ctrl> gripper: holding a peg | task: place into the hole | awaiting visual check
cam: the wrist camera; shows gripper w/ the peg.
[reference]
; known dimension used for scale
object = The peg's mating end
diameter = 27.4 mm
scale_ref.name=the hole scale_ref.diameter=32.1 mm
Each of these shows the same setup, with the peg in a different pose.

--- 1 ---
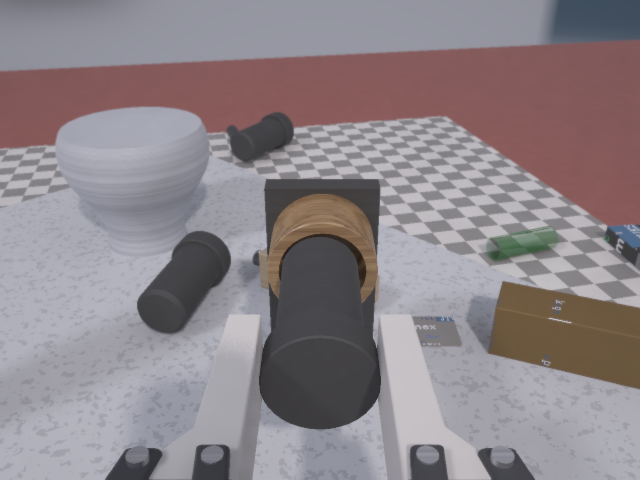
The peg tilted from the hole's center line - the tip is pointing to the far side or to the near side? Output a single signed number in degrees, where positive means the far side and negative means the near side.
0

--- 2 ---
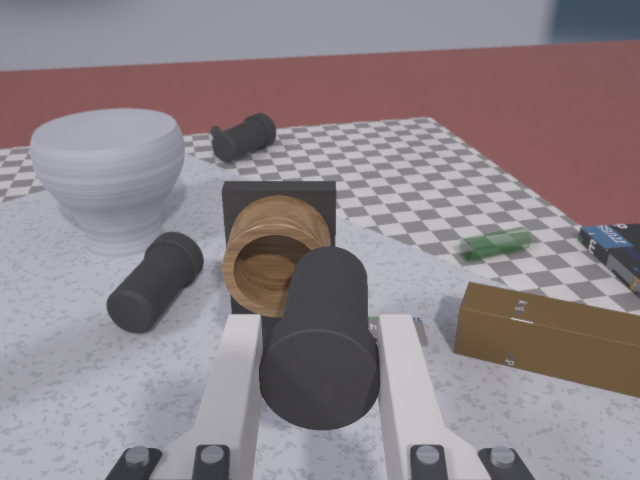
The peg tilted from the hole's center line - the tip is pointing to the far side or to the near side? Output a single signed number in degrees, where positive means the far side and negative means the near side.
5

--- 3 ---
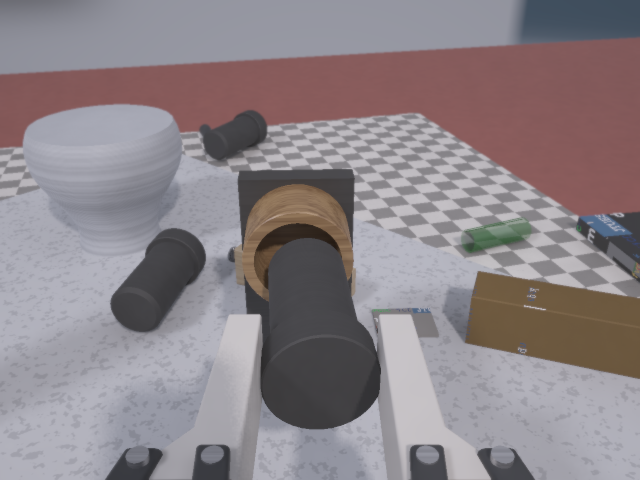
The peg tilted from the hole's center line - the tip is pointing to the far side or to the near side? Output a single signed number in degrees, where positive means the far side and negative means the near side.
0

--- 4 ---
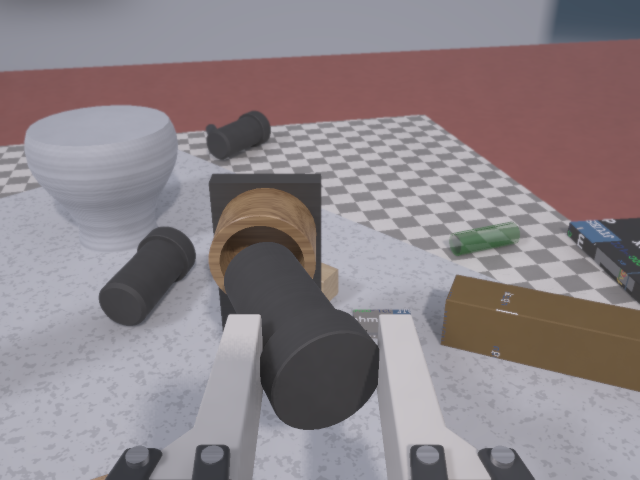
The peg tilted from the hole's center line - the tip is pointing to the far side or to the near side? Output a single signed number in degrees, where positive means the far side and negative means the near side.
5

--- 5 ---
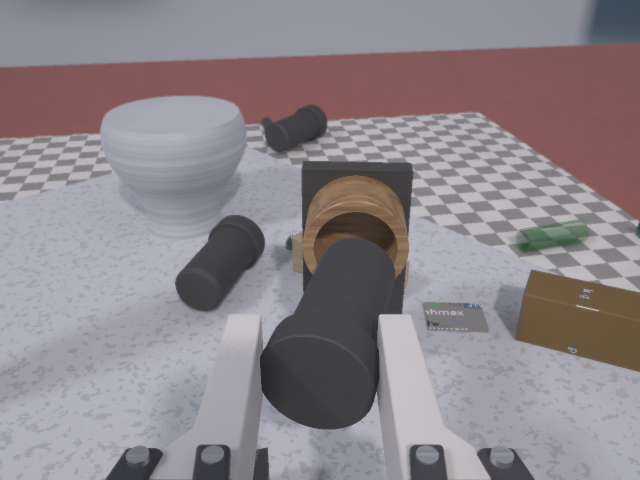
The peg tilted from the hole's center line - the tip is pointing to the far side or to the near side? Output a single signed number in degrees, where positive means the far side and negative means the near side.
0

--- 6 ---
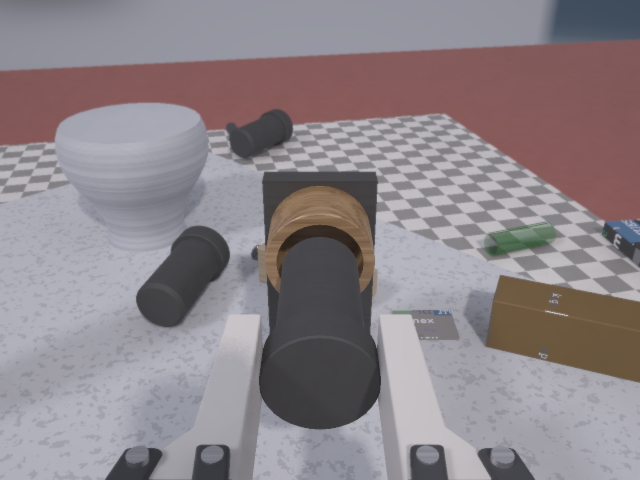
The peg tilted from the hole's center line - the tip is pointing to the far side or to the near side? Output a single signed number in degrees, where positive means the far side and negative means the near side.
0

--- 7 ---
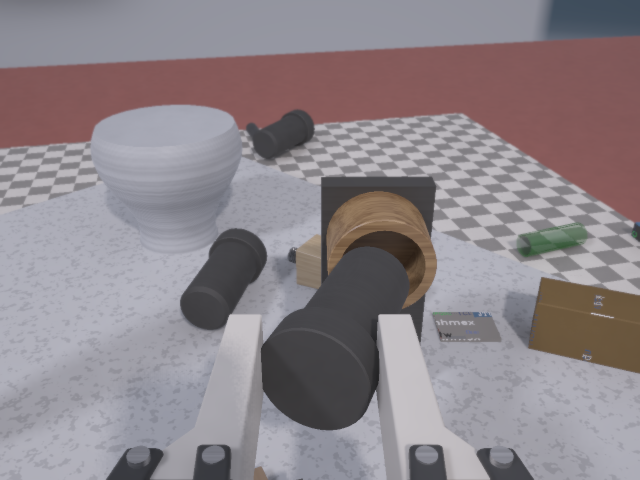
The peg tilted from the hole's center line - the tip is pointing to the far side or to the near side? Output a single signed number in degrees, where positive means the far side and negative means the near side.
8

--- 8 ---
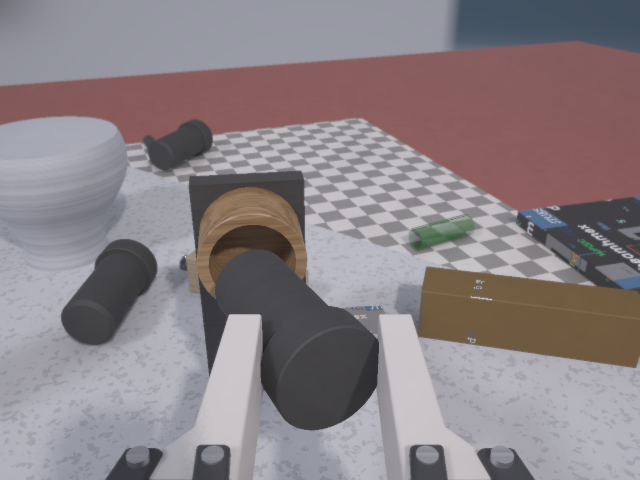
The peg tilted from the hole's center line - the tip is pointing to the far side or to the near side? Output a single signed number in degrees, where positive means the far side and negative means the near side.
2
